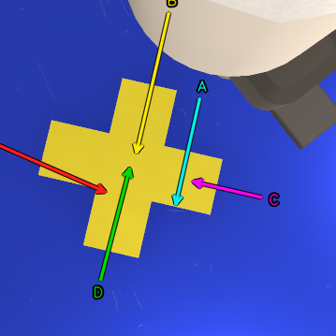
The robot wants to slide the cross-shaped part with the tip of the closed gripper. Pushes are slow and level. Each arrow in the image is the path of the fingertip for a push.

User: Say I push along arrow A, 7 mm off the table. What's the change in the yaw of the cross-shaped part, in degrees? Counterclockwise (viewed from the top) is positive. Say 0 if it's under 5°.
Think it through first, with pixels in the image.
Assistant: The push goes from (199, 98) to (175, 203).
In the image, it goes mostly down.
The center of mass is at (131, 166).
The push's line passes right of the center of mass.
Pushing down, right of the center of mass, turns it clockwise.
Answer: -33
